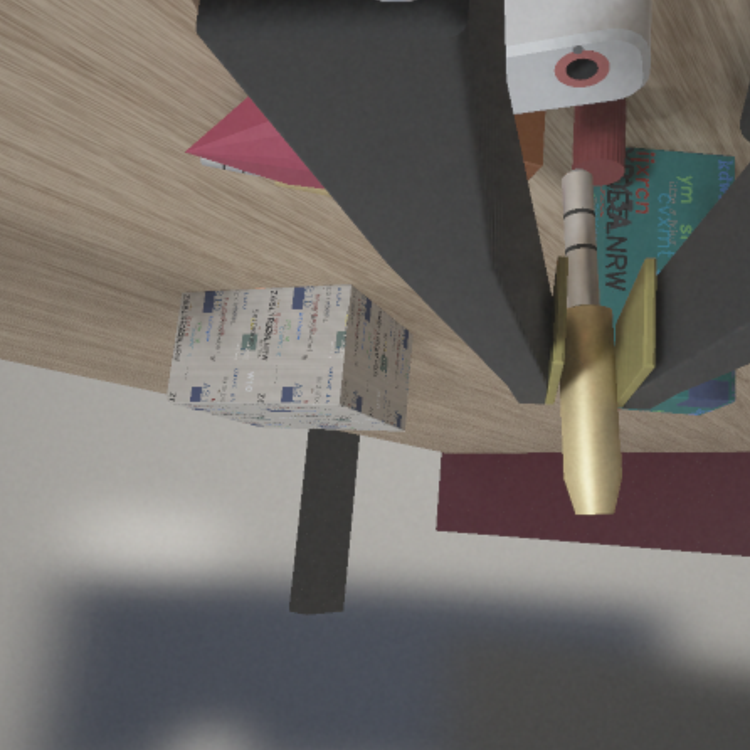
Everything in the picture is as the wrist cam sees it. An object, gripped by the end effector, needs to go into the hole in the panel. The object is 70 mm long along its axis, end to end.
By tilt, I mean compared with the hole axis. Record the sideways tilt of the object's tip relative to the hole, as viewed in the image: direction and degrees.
Left, 5°
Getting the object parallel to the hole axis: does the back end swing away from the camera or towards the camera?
Towards
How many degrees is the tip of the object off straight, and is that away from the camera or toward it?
2°, toward the camera
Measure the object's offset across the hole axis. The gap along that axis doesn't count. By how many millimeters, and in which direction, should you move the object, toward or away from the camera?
3.8 mm toward the camera
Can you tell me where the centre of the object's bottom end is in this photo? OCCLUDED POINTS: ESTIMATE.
(576, 174)
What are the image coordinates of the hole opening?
(581, 69)
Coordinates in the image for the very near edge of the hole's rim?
(582, 58)
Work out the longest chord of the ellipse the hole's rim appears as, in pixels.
33
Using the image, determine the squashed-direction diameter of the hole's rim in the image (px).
22
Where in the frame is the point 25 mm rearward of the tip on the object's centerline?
(583, 289)
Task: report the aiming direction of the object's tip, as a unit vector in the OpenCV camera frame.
[-0.02, -0.99, 0.16]
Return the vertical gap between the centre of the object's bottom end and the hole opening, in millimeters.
21.5
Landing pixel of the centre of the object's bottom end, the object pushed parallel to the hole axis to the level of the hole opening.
(580, 81)
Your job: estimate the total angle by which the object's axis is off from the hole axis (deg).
5
